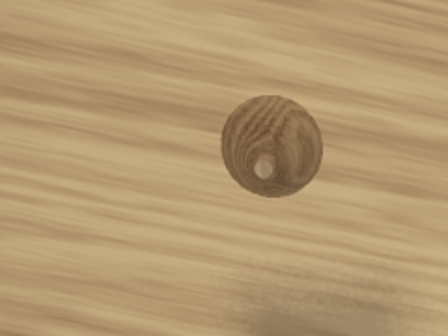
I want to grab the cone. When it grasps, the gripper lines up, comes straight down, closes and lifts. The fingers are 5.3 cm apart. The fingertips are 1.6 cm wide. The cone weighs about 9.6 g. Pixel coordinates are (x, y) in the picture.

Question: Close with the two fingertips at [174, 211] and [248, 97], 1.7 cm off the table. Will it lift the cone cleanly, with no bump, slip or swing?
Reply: No
